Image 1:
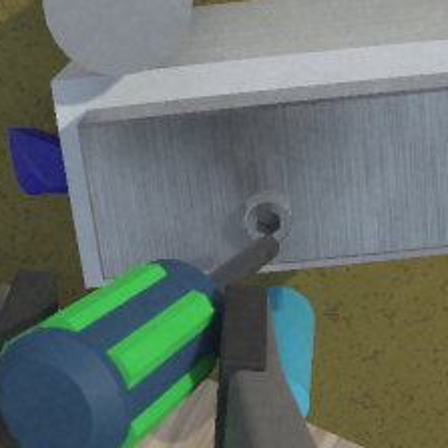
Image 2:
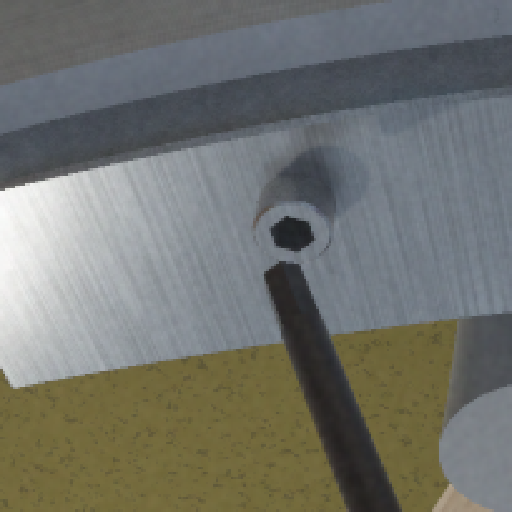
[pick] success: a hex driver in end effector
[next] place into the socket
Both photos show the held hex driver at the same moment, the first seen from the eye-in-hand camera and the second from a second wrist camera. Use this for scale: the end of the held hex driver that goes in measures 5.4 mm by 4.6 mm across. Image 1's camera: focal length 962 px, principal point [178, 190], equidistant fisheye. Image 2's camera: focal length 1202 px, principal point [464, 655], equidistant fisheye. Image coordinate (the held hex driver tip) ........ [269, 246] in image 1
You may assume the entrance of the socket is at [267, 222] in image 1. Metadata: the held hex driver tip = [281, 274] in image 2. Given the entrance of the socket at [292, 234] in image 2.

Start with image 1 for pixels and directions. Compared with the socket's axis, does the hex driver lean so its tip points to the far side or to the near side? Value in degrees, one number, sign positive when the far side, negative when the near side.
8

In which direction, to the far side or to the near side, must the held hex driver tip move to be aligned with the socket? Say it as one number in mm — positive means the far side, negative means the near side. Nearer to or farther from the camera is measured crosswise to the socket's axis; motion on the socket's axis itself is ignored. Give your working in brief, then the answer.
Image 1: tip at [269, 246], socket at [267, 222]
Image 2: tip at [281, 274], socket at [292, 234]
Let g be the gap along the axis, d the offset away from image 1's camera, and s the offset to the right in image 1
s ≈ 0.0 mm
In image 1 it looks 4.8 mm out along the axis: 0.35 g + 0.94 d = 4.8
In image 2 it looks 5.1 mm out along the axis: 0.61 g - 0.75 d + 0.26 s = 5.1
Solving: g = 10.0 mm, d = 1.4 mm
Final answer: -1.4

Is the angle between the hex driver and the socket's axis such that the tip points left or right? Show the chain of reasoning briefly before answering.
Tip at [269, 246]
50 mm back along its center line: [168, 321]
If it were straight, that would be at [273, 361]
The difference has a component of 103.4 px left
At about 6.27 px/mm, that's 103.4 / 6.27 = 16.5 mm
Its back end leans asin(16.5 / 50) = 19° that way, so its tip points right
Final answer: right
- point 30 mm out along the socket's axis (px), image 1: [270, 278]
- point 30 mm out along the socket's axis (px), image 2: [266, 396]
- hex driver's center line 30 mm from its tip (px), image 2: [352, 456]
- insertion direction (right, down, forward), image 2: [0.00, -0.84, 0.55]
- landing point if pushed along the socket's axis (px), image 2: [289, 226]
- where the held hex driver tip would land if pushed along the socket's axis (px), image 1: [268, 228]
